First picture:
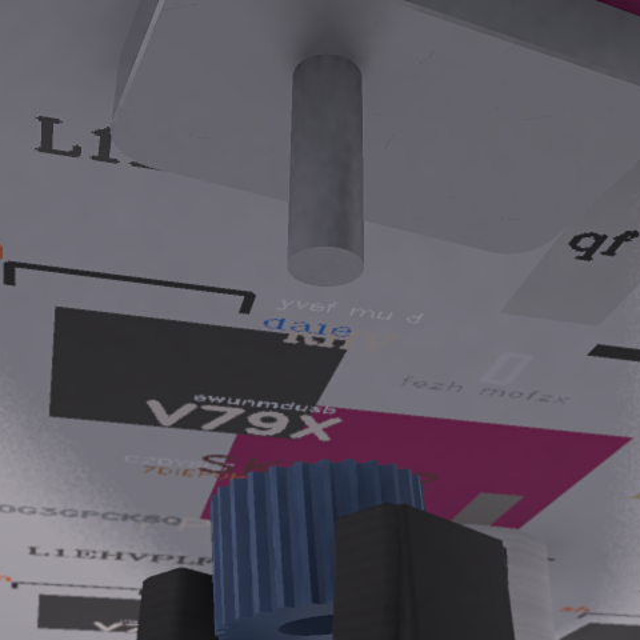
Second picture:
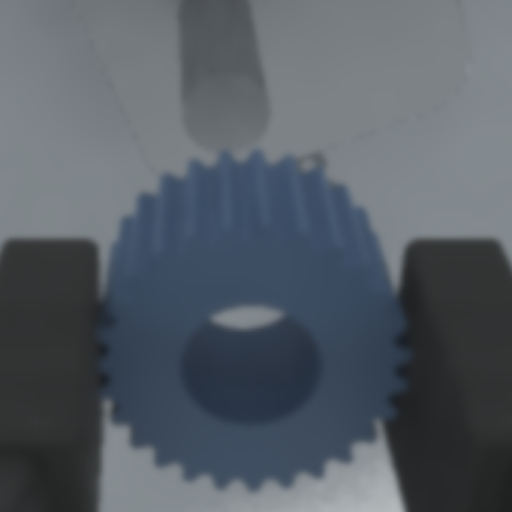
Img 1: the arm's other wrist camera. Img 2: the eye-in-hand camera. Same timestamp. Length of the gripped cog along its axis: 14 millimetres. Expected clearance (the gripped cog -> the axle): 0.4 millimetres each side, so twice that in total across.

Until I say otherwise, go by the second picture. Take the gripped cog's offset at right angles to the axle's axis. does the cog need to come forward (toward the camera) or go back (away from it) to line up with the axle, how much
forward, 0.9 mm

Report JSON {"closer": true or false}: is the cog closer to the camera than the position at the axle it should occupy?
{"closer": false}

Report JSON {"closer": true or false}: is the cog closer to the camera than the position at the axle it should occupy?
{"closer": false}

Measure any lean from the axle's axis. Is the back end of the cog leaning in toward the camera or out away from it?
toward

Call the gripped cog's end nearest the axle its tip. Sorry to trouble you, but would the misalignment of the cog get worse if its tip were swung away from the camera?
Yes

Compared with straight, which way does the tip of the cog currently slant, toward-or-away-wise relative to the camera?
Away from the camera
